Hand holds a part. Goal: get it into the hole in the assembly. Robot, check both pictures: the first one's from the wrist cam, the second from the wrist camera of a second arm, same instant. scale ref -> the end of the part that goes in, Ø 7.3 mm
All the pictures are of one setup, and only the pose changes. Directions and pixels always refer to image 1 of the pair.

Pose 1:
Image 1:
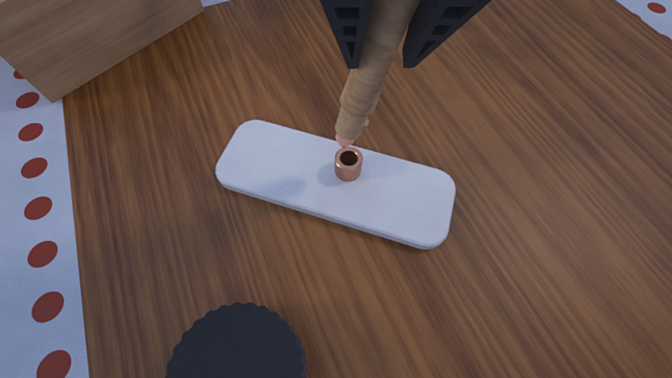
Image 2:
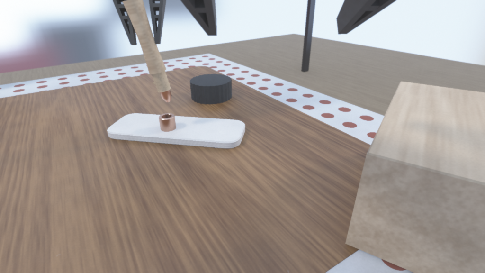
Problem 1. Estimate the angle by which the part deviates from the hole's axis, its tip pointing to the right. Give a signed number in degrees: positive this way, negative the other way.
-10

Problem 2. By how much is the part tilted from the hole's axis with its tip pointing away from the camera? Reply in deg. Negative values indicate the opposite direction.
-1

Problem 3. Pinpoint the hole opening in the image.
(348, 157)

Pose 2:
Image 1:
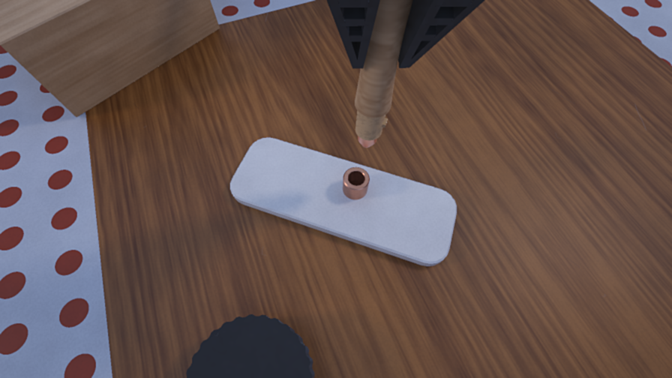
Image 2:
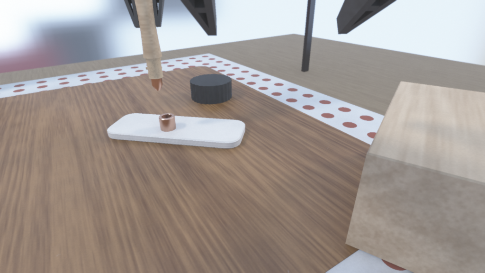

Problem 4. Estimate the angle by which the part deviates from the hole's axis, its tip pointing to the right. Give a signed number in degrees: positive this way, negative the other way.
0

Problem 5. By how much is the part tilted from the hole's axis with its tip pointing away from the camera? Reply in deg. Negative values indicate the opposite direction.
0

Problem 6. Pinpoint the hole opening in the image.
(356, 177)

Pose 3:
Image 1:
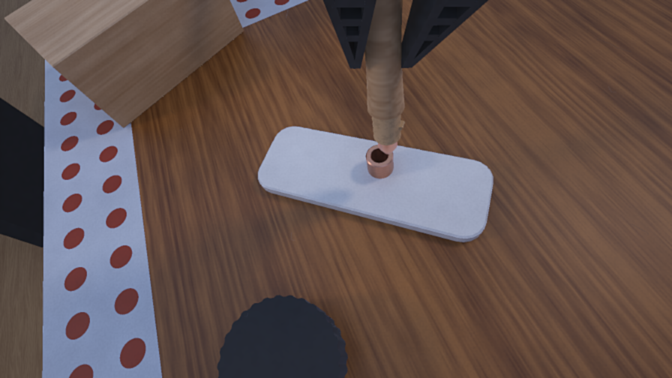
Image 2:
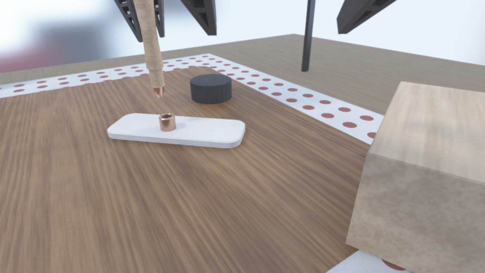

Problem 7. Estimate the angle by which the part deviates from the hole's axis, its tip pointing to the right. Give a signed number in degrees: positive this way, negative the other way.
0

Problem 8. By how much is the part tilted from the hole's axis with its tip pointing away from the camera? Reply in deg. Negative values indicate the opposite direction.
-4

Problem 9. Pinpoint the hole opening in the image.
(379, 155)

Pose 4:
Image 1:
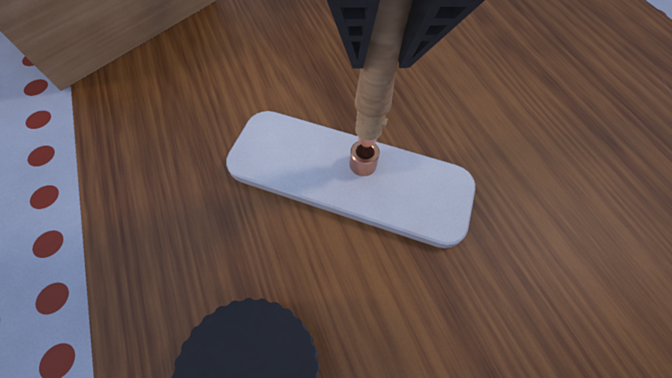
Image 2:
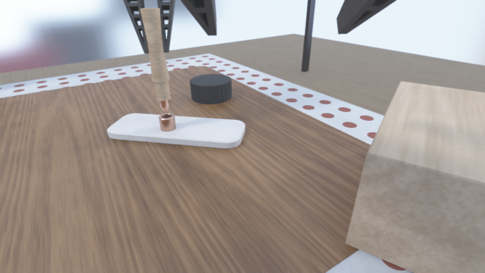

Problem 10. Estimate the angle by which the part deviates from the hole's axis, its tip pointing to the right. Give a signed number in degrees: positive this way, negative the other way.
0

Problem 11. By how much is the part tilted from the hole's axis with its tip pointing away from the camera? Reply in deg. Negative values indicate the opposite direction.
0

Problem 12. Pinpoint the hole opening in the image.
(365, 151)

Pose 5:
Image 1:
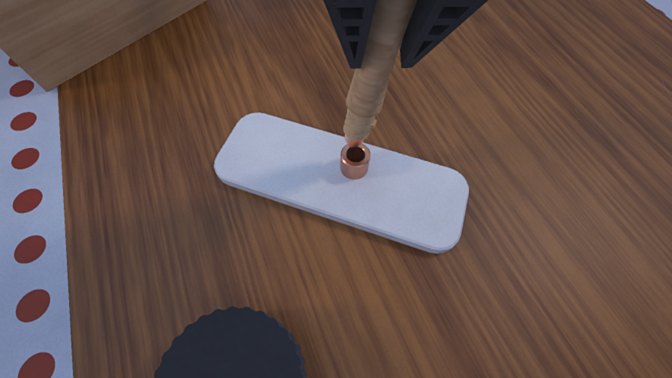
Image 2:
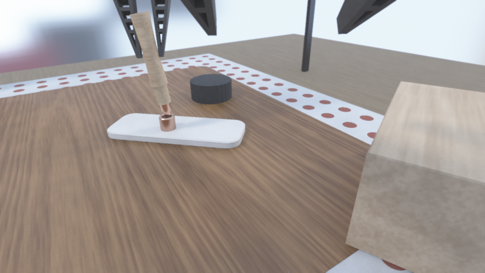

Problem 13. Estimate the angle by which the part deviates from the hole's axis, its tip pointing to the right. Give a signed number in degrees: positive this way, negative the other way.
-6

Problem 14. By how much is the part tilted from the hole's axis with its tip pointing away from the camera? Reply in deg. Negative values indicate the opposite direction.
-1

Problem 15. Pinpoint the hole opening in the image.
(355, 153)
